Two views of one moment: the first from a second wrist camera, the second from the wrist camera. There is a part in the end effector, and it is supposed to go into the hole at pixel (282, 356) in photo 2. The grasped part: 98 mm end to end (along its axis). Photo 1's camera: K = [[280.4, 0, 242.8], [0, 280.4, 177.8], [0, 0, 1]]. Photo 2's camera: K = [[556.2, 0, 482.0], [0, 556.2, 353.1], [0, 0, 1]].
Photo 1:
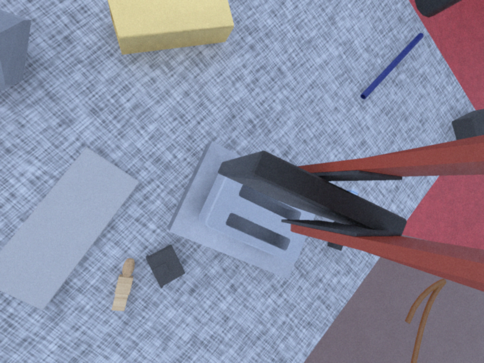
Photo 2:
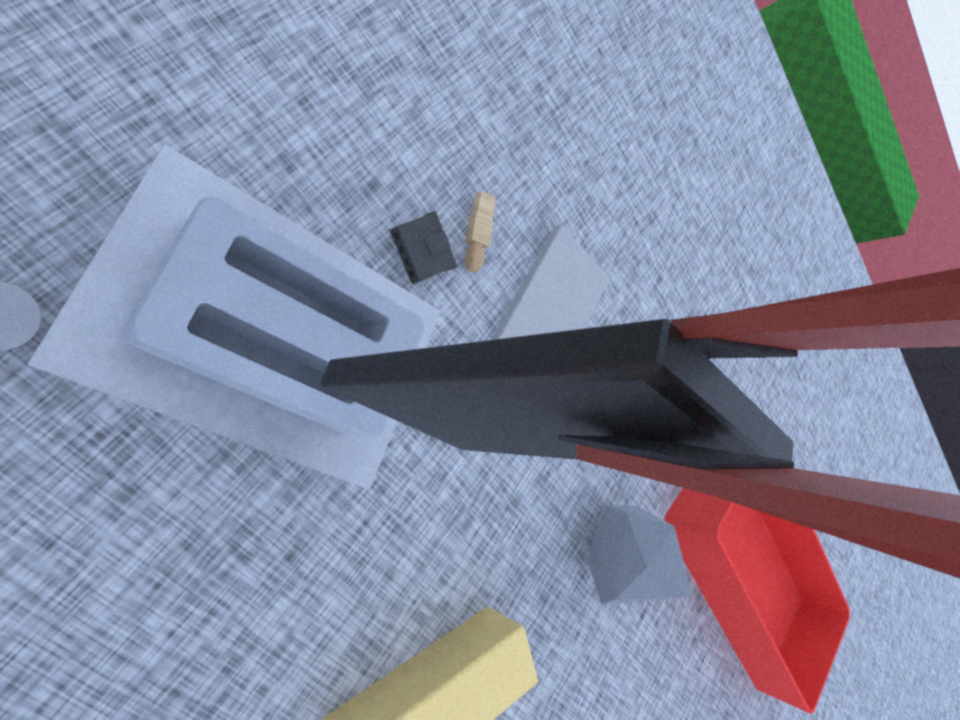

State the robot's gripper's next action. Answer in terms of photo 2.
Tilt the part's tail end 8.3 deg towards the camera, pivoting on its tip. Move the part 16.5 mm up in the image and 25.4 mm towards the camera. Then slide it straight in.
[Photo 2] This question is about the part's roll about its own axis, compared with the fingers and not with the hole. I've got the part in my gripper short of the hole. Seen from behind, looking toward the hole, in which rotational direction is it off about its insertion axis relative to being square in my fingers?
Clockwise
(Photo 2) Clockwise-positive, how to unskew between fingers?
-19.6°
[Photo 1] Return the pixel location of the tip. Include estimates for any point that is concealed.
(258, 184)
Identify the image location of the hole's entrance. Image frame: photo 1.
(271, 204)
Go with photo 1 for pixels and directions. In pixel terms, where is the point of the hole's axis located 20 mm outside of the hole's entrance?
(283, 206)
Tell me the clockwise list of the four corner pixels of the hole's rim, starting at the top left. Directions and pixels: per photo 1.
(243, 183), (302, 212), (297, 224), (238, 195)
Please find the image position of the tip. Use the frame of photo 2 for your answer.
(402, 408)
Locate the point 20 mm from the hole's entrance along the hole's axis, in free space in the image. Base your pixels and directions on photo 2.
(302, 354)
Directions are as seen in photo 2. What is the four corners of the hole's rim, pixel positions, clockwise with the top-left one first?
(201, 299), (364, 378), (353, 406), (184, 330)
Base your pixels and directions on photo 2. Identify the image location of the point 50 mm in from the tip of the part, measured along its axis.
(528, 409)
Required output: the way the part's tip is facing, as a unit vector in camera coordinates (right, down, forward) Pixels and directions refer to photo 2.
[-0.69, 0.07, 0.72]
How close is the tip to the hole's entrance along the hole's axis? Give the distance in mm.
33.1 mm
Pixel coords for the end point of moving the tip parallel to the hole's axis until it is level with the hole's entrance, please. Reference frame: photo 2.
(357, 405)
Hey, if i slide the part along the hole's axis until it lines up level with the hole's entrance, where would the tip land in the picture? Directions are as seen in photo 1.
(241, 183)
